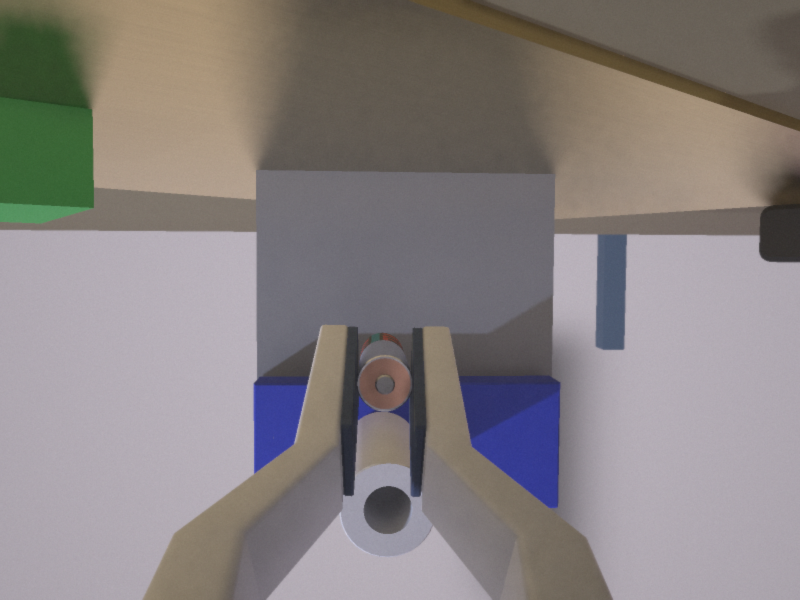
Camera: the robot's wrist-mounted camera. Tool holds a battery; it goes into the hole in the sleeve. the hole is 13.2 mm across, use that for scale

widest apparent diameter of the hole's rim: 49 px
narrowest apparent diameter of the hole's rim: 48 px
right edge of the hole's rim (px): [412, 509]
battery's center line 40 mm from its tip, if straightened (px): [387, 380]
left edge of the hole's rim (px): [363, 510]
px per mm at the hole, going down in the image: 3.7
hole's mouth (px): [388, 510]
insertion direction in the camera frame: [-0.05, -0.05, 1.00]

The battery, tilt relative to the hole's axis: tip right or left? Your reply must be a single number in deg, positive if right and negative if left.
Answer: 1
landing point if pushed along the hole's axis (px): [381, 348]
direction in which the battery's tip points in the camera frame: [-0.04, -0.05, 1.00]
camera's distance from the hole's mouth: 19.1 cm

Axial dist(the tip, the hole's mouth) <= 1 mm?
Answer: no
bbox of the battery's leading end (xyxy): [362, 333, 402, 373]

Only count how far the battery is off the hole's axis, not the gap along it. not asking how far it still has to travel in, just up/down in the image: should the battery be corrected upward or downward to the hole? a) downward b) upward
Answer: a

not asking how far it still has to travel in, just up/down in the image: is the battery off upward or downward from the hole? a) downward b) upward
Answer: b
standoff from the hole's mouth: 11 mm
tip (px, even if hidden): [382, 353]
